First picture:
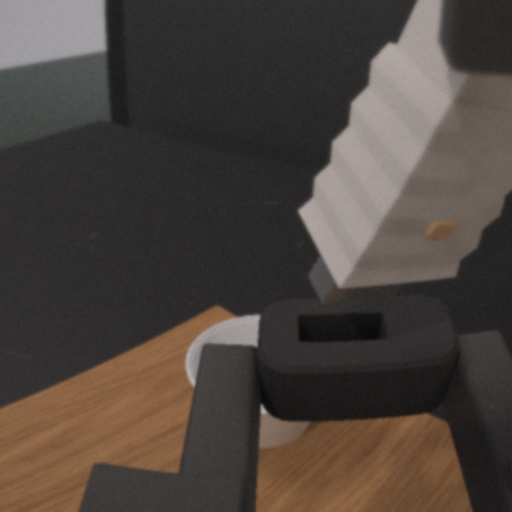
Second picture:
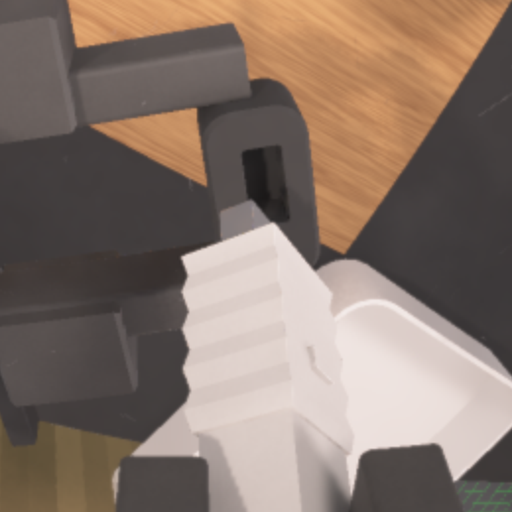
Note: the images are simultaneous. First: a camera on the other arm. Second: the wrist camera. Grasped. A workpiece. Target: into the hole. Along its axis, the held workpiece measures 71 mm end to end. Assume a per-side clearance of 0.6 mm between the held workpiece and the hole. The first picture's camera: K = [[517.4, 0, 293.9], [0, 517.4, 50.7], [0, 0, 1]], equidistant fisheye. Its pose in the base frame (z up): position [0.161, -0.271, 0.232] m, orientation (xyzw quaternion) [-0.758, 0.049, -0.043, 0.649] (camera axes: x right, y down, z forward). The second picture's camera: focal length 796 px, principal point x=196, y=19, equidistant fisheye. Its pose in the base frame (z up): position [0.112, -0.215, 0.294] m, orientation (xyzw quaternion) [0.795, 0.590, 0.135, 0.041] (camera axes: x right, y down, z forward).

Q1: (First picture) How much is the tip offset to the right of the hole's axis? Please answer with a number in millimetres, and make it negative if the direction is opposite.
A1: 1.1
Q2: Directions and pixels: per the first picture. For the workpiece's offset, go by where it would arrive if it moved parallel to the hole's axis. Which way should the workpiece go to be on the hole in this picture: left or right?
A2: left
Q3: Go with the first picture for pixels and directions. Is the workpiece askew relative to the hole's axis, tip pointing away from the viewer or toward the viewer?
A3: away
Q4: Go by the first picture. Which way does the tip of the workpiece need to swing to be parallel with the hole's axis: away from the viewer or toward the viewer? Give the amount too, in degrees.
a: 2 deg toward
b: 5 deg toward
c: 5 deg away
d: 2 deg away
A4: a
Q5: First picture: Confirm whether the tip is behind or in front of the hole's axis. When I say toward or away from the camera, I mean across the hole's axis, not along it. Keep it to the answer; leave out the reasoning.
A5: in front
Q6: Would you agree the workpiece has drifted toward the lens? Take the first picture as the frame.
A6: Yes
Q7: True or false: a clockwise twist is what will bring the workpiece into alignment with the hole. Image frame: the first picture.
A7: True
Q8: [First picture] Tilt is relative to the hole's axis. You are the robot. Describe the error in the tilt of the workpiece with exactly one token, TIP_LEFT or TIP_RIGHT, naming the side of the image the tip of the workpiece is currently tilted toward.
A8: TIP_LEFT
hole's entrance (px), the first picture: x=342, y=327
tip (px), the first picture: x=351, y=288
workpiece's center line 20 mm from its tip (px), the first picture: x=411, y=194
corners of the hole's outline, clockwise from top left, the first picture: x=298, y=314, x=382, y=311, x=387, y=338, x=298, y=341
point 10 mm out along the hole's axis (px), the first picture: x=344, y=286
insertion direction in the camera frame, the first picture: [0.00, 0.96, 0.26]
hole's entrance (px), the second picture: x=265, y=187
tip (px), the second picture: x=255, y=228
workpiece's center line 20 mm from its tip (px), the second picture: x=265, y=332
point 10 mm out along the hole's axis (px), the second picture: x=274, y=213
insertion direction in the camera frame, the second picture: [-0.05, -0.24, 0.97]
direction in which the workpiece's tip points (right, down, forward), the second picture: [-0.02, -0.58, 0.81]
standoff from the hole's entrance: 12.6 mm
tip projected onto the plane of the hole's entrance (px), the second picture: x=246, y=193
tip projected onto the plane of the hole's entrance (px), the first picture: x=347, y=340
